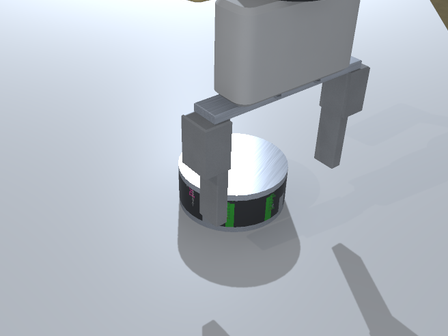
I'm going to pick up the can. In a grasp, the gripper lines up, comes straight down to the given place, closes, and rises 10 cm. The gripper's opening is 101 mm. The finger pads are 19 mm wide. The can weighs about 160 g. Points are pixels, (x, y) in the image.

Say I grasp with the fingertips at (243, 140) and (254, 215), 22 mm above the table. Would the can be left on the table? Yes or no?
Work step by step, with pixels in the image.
Way in: clear.
The fingers overlap it by 13 mm from their tips.
Width at the pads: 83 mm
Once gripped, the pads press on it about 5° from head-on.
Weight: about 160 g
Center of mass: (232, 180), 13 mm horizontally from the middle of where it's gripped
The pads can hold that.
Answer: No
